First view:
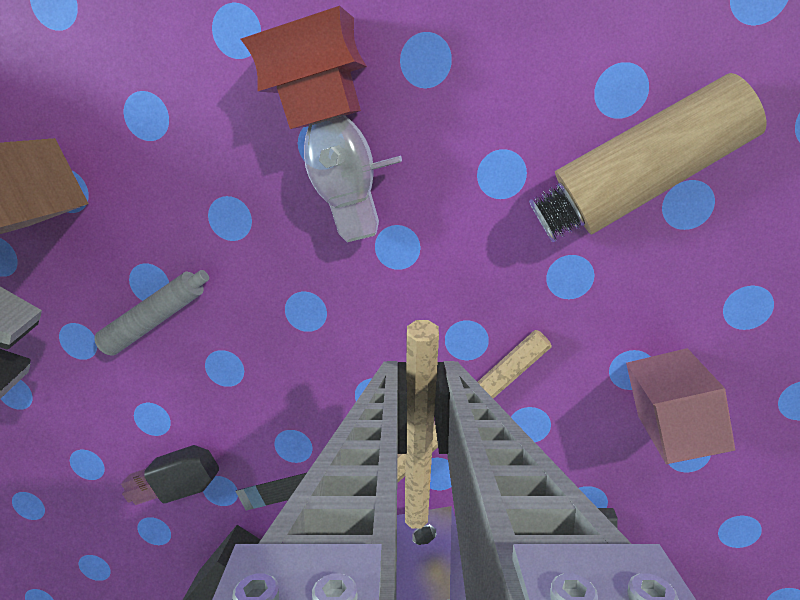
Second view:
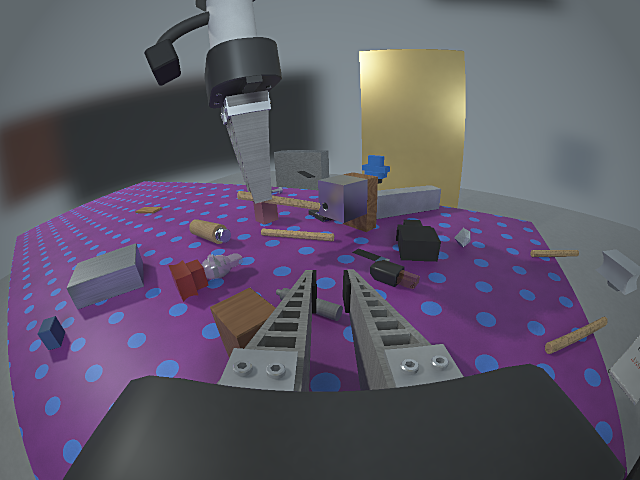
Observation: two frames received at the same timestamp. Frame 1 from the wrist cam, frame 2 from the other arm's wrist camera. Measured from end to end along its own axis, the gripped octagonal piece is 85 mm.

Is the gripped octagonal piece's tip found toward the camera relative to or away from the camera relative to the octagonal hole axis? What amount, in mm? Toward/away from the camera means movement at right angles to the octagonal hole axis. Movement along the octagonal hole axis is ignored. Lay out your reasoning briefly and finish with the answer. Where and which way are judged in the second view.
The second view: leading end at (318, 206), octagonal hole at (324, 206)
The first view: leading end at (416, 518), octagonal hole at (424, 534)
Let g be the gap along the axis, d the offset away from the second view's camera, and s the offset downward in the second view
s ≈ -1.9 mm
In the second view it looks 6.3 mm out along the axis: 0.76 g + 0.65 d = 6.3
In the first view it looks -0.7 mm across the axis (right is positive): 0.99 d - 0.11 s = -0.7
Solving: g = 9.1 mm, d = -0.9 mm
So: 0.9 mm toward
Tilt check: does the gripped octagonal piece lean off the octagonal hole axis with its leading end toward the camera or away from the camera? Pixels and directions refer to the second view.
toward
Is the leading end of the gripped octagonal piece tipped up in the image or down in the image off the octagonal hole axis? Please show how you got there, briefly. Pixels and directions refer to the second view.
Leading end at (318, 206)
50 mm back along its center line: (273, 199)
If it were straight, that would be at (279, 219)
The difference has a component of 21.0 px up in the image
At about 1.04 px/mm, that's 21.0 / 1.04 = 20.2 mm
Its back end leans asin(20.2 / 50) = 24° that way, so its leading end points down in the image
So: down
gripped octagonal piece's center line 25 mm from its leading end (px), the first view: (417, 475)
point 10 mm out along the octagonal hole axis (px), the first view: (416, 511)
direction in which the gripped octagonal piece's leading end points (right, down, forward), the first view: [0.00, 0.79, 0.61]
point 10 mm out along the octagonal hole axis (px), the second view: (318, 208)
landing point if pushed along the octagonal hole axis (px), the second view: (324, 204)
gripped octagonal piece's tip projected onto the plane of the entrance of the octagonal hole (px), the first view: (423, 539)
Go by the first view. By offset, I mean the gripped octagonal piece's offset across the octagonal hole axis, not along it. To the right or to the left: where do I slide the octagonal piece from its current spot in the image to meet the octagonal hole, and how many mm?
To the right, 0.7 mm
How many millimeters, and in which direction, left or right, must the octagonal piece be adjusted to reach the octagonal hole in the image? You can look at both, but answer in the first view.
0.7 mm, right
